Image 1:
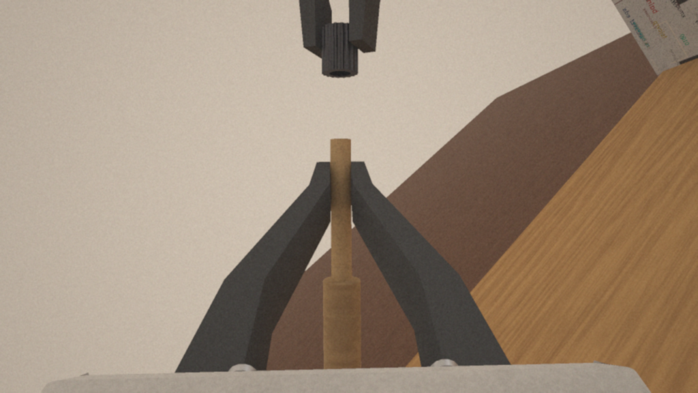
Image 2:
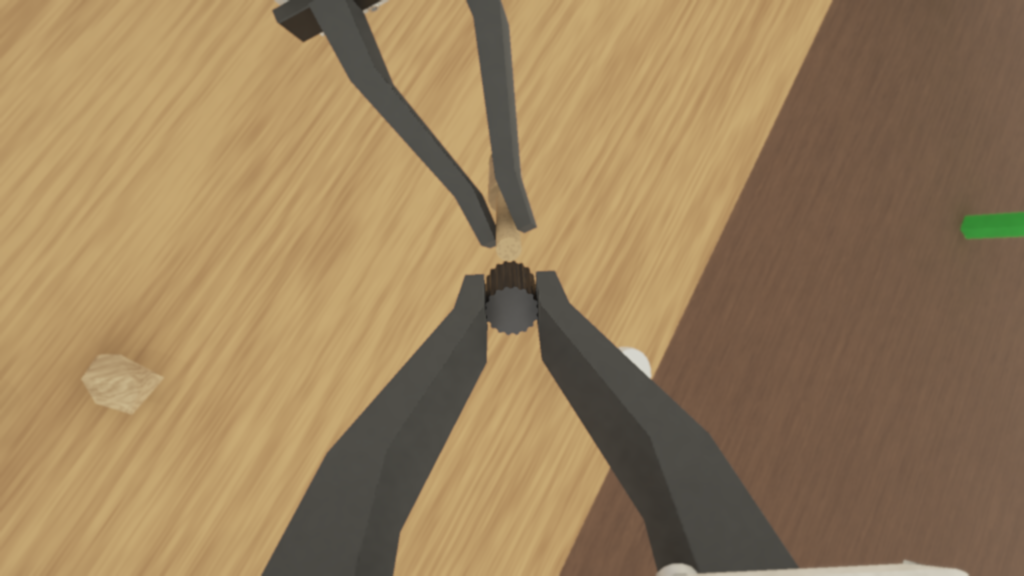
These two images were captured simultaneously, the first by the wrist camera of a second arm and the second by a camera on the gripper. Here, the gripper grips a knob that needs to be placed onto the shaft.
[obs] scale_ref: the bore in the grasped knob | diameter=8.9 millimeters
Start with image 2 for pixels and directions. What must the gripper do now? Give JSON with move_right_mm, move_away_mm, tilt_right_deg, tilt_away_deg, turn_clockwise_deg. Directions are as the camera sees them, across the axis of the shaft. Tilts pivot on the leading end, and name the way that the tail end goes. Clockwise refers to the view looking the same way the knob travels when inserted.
{"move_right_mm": 0.0, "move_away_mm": -0.1, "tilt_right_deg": 0, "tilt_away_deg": 0, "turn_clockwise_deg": 0}
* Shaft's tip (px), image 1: (340, 139)
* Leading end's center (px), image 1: (340, 73)
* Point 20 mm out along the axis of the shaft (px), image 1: (340, 90)
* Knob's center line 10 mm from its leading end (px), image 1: (339, 49)
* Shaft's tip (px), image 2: (508, 249)
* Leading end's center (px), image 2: (510, 283)
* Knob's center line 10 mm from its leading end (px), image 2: (511, 298)
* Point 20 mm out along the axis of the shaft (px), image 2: (509, 273)
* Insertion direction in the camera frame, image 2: [-0.02, -0.43, 0.90]
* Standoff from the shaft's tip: 27 mm
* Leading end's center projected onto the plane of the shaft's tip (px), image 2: (508, 249)
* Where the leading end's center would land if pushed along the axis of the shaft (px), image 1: (340, 139)

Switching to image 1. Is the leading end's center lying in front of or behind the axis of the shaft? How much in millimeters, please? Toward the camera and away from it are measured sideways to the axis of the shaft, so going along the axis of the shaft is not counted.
0 mm

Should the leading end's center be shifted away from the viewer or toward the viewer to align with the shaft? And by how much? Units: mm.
0 mm
